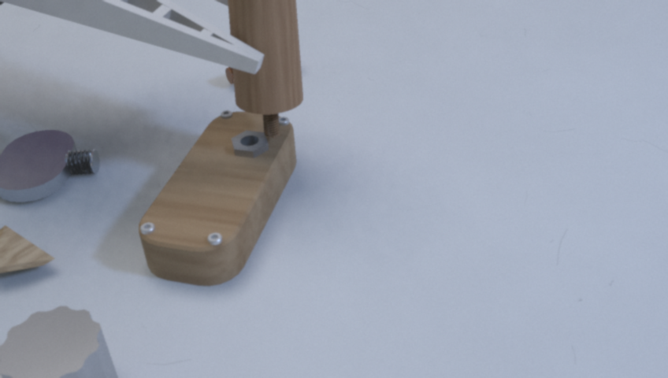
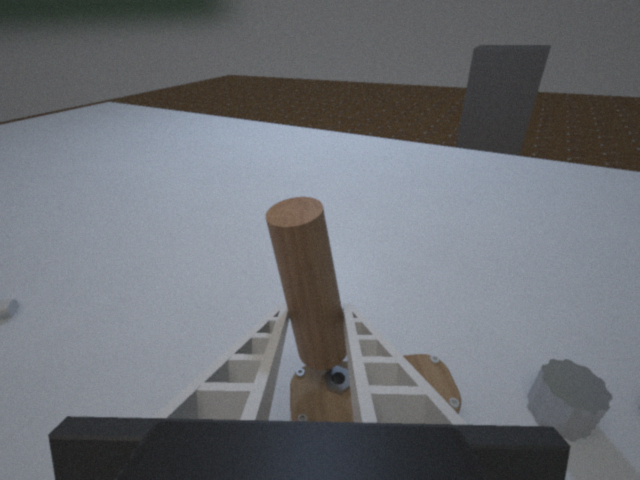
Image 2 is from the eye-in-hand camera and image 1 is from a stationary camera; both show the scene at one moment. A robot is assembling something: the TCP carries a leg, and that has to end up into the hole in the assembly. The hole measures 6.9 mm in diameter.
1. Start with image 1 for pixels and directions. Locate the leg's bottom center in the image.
(272, 134)

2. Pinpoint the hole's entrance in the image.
(249, 140)

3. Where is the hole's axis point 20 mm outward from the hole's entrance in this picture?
(243, 93)

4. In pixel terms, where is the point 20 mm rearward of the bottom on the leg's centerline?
(268, 84)

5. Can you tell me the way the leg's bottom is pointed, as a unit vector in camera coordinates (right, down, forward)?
[0.02, 0.85, 0.52]

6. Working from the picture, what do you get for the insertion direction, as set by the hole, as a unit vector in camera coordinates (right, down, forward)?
[0.04, 0.79, 0.61]

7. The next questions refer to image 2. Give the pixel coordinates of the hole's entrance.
(338, 378)

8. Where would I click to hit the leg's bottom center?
(327, 365)

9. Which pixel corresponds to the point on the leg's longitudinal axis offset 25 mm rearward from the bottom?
(320, 332)

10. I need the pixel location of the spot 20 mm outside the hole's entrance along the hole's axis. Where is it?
(338, 351)

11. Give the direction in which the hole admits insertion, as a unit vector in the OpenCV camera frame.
[0.04, 0.84, 0.53]

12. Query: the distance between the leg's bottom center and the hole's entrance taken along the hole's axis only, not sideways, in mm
0.7

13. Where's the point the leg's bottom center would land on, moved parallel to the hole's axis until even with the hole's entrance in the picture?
(327, 366)

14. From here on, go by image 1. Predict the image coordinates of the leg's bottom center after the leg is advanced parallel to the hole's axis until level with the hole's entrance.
(272, 135)

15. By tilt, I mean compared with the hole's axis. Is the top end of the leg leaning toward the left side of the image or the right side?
Right side

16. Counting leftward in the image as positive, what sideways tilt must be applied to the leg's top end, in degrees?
2°

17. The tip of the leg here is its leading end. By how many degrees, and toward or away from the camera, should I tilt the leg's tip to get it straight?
6 degrees, away from the camera.

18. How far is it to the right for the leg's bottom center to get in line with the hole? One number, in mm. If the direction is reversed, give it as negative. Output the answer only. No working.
-8.5

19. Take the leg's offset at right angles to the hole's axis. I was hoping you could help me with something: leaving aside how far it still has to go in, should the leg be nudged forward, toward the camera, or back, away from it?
forward

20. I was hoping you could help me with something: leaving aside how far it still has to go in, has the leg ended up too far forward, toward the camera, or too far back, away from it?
back
